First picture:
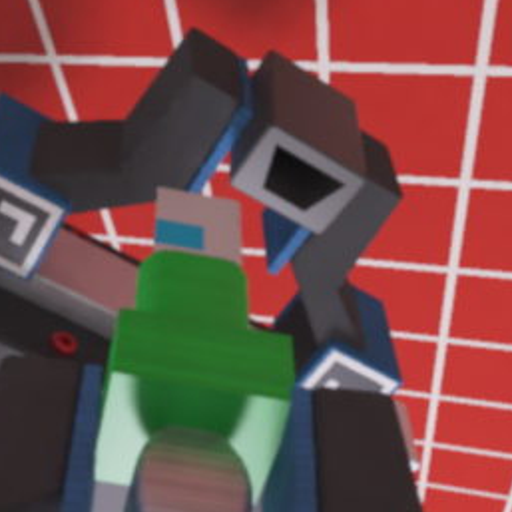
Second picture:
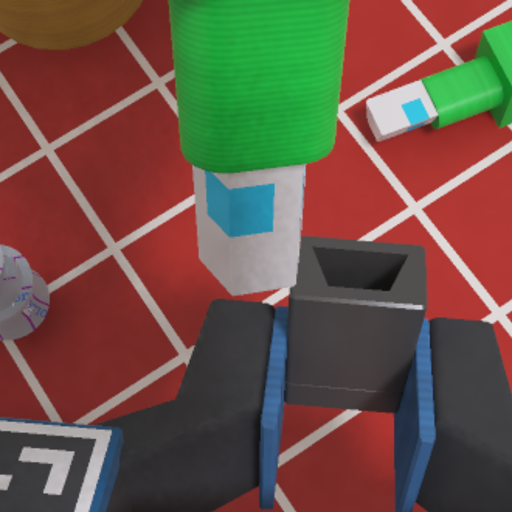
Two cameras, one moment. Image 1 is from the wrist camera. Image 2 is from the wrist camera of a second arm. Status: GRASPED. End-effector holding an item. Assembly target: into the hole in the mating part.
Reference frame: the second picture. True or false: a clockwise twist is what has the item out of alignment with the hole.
False

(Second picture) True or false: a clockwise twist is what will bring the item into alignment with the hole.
True

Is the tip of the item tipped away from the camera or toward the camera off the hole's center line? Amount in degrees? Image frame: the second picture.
Toward, 2 deg

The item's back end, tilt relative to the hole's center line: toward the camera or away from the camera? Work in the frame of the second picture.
Away

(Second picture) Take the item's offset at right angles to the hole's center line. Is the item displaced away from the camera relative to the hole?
No

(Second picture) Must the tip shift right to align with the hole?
Yes

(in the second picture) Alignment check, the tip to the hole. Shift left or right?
Right

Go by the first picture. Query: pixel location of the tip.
(194, 212)

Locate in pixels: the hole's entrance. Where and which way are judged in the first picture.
(297, 182)

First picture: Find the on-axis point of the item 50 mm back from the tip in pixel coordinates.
(188, 445)

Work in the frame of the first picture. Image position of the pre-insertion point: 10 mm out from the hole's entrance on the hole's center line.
(299, 220)

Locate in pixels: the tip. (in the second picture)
(256, 272)

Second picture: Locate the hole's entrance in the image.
(359, 269)

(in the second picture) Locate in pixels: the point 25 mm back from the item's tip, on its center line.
(259, 68)

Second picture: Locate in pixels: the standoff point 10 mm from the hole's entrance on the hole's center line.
(368, 209)

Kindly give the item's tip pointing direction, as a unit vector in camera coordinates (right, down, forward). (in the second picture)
[-0.04, 0.59, 0.81]

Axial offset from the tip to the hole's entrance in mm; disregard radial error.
6.7 mm

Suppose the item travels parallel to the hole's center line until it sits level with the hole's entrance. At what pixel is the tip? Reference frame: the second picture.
(257, 311)

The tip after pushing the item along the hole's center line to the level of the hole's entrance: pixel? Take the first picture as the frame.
(195, 188)

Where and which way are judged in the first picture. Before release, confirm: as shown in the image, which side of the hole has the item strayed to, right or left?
Left
